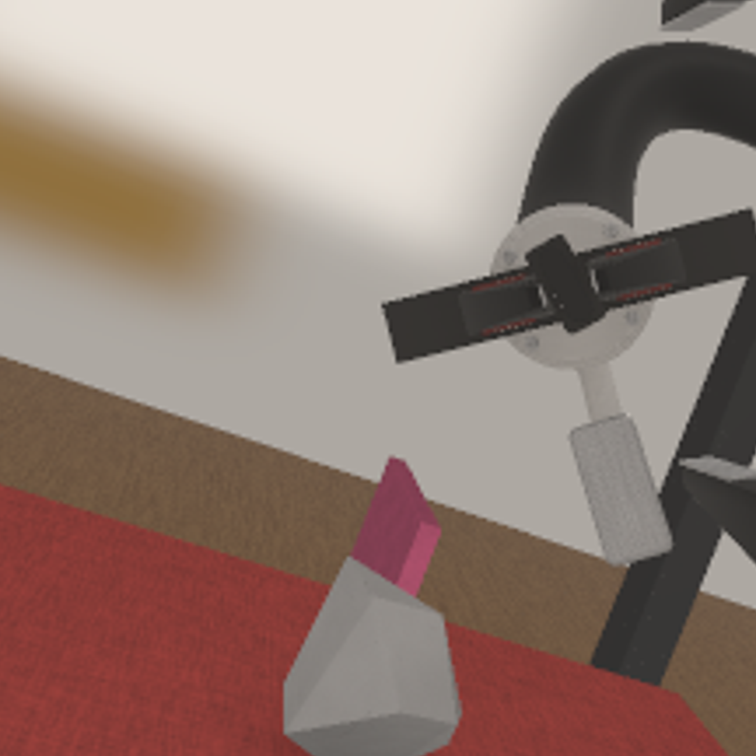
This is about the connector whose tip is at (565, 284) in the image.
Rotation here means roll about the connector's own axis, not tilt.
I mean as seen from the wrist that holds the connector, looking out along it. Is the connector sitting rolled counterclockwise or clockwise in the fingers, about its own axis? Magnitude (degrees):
clockwise, 15°
